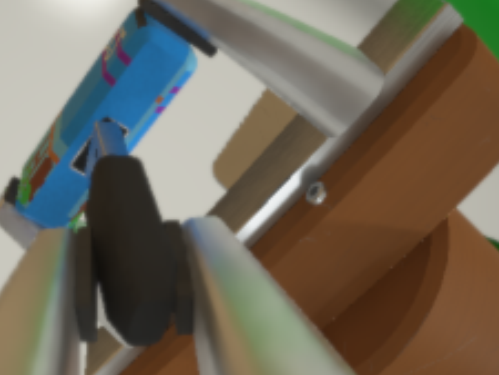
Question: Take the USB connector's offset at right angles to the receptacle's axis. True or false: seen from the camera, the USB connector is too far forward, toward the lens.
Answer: True
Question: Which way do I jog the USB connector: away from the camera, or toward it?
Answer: away
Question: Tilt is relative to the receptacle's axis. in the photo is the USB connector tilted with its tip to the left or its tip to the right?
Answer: left
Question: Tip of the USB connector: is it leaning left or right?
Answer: Left.
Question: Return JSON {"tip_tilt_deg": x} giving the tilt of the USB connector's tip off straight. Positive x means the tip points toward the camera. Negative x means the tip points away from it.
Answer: {"tip_tilt_deg": 6}
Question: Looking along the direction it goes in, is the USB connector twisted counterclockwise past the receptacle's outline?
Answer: Yes.
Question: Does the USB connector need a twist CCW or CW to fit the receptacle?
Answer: It needs a 24° twist CW.
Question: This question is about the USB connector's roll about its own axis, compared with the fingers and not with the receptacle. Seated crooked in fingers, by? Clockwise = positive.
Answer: +15°
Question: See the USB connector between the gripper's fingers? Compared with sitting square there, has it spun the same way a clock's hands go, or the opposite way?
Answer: It has spun the same way as a clock's hands, by 15°.
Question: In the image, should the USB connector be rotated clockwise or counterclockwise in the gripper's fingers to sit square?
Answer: counterclockwise
